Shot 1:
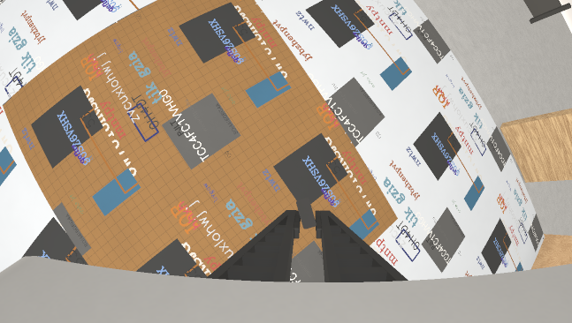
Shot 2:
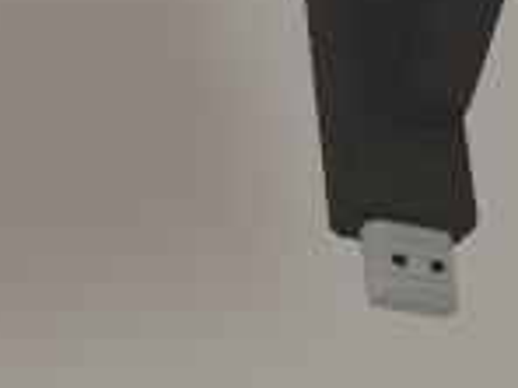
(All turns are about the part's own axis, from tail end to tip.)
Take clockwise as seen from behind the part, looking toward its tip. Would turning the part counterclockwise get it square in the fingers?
no

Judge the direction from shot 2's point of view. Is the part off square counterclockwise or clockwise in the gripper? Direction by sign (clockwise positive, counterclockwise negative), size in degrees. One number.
17
